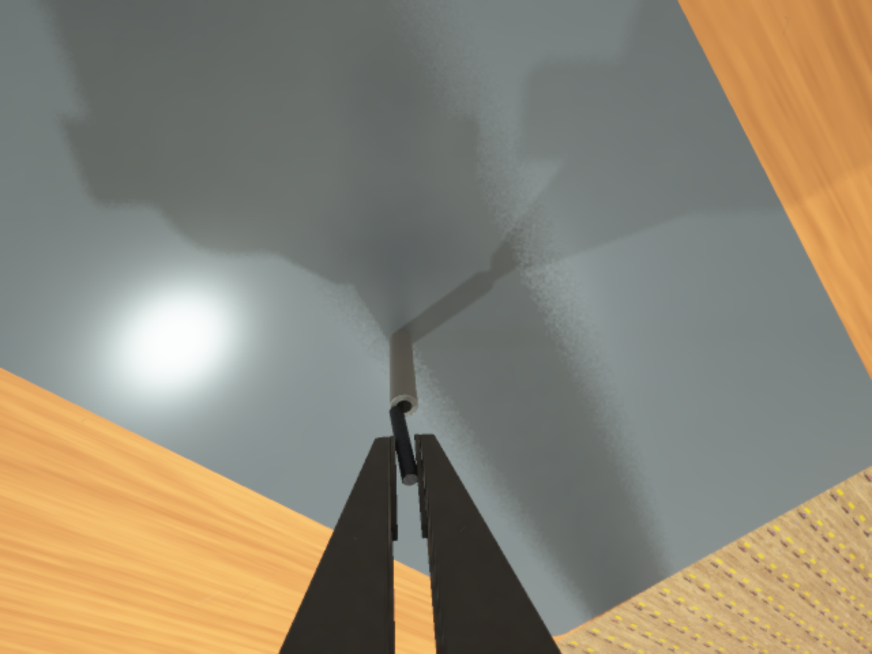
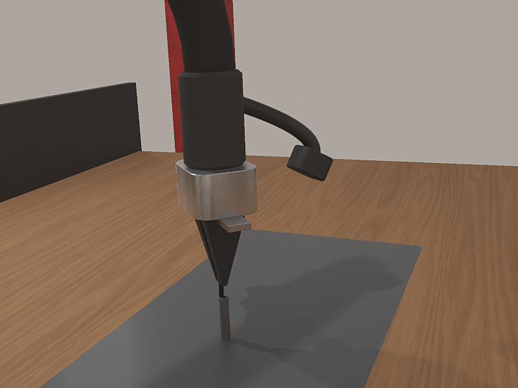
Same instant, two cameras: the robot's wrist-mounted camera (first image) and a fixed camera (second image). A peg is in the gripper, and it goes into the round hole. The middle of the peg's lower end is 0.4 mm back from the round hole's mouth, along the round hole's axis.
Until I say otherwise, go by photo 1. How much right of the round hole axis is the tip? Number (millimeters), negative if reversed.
-3

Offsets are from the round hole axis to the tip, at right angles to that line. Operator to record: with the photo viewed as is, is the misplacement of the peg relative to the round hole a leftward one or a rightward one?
Leftward

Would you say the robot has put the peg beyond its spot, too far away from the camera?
Yes

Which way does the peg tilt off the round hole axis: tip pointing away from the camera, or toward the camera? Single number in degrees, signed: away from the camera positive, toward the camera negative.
0
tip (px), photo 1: [396, 411]
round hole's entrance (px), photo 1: [404, 406]
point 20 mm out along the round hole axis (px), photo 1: [406, 452]
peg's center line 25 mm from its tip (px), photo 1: [408, 470]
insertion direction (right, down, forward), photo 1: [-0.09, -0.48, 0.87]
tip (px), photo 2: [221, 295]
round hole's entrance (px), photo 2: [223, 297]
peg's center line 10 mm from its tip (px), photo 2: [221, 286]
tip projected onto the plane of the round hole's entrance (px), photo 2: [221, 296]
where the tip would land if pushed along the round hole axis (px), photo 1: [396, 410]

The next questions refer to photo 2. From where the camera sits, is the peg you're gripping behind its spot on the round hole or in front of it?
Behind
